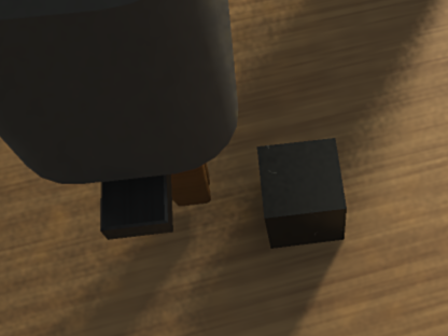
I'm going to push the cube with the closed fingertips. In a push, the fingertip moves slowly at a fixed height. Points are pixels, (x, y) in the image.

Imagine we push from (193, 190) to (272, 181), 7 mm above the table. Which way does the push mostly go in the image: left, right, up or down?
right

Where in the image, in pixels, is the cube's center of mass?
(302, 194)

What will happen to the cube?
It slides, and turns clockwise by about 10° (seen from above).
